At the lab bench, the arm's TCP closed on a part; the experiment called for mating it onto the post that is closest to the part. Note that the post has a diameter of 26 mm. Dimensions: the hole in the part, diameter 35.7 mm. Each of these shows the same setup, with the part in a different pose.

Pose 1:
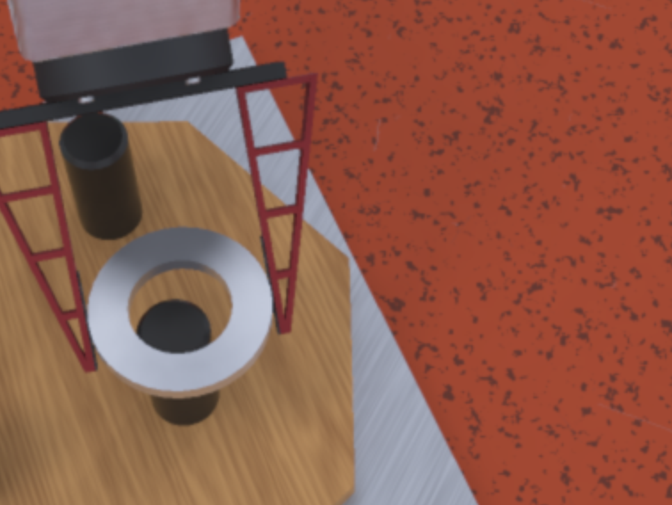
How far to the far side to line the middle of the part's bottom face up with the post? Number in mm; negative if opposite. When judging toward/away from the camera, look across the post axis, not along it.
-2.3

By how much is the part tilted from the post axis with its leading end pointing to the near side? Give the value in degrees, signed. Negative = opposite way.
0
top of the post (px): (173, 329)

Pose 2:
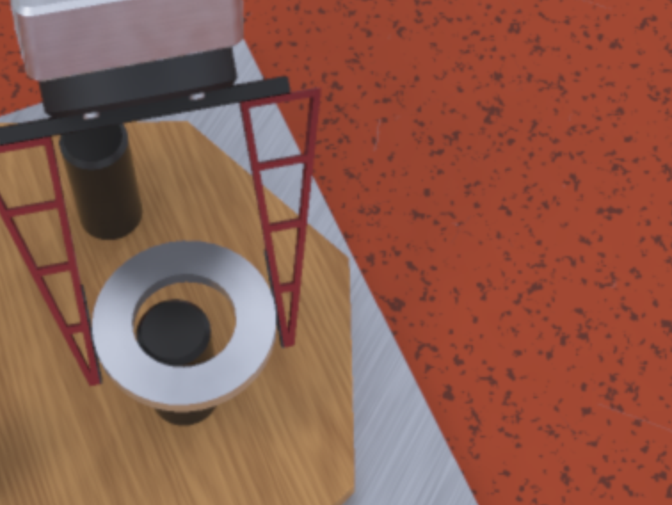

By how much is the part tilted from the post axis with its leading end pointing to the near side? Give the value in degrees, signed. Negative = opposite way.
0
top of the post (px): (173, 329)

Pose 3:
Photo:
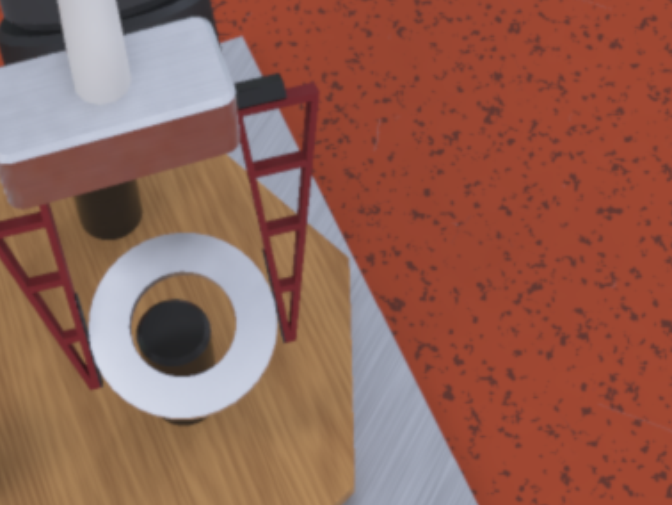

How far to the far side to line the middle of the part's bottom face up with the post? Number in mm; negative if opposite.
5.4

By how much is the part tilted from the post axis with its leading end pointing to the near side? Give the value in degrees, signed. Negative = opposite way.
-16
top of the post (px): (173, 329)

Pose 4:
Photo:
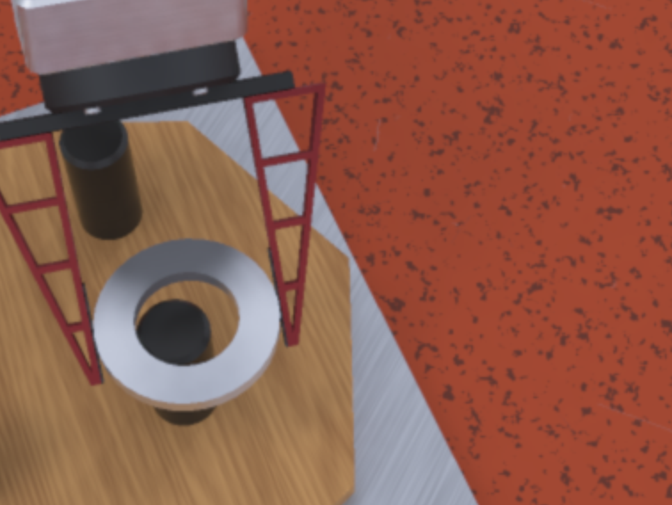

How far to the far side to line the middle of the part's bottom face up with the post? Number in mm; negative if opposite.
3.7

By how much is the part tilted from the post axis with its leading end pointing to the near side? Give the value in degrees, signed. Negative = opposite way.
1
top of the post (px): (173, 329)

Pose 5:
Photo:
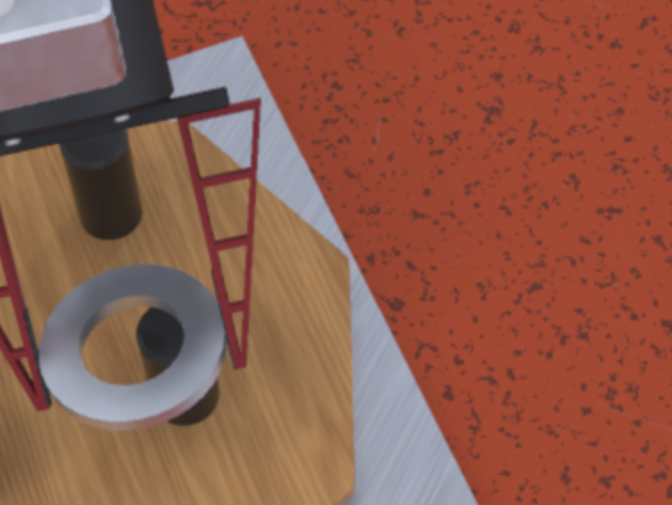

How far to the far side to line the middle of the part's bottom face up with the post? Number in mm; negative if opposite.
8.8

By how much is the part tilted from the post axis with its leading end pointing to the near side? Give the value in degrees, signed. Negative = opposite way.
9
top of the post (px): (173, 329)

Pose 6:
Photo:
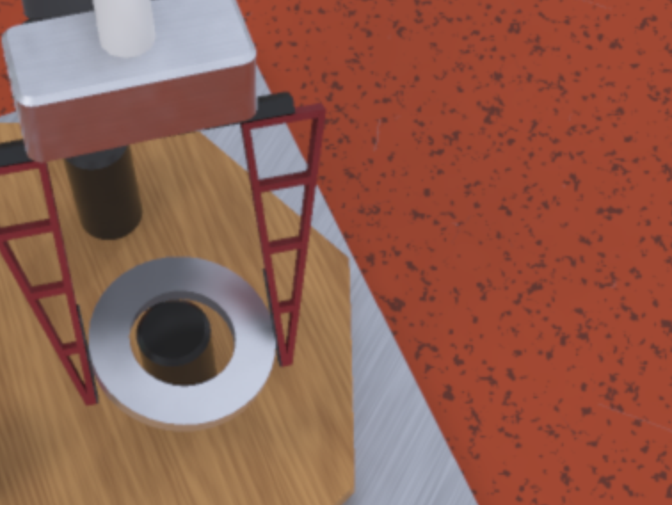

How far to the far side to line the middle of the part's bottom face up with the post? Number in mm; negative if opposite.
9.7
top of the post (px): (173, 329)

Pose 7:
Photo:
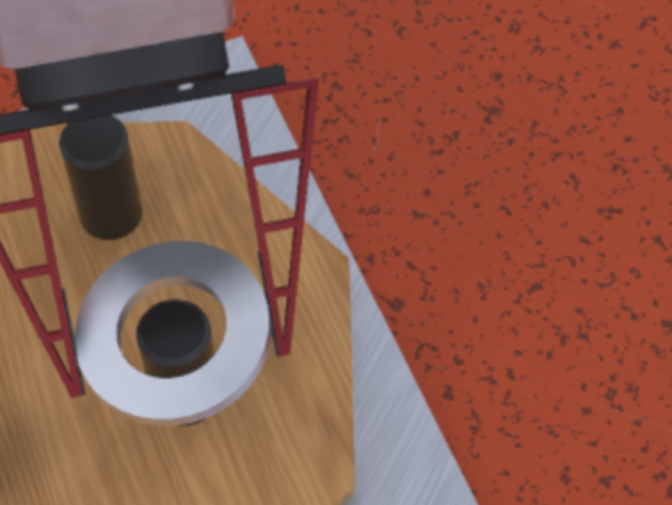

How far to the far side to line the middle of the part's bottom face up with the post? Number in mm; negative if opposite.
16.7
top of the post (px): (173, 329)

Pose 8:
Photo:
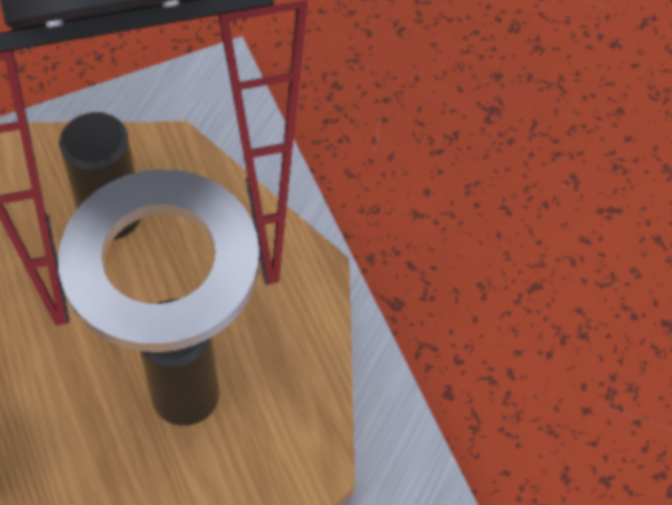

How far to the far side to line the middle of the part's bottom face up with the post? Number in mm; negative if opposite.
0.0

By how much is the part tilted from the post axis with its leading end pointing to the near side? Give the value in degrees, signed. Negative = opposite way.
0
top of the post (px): (173, 329)
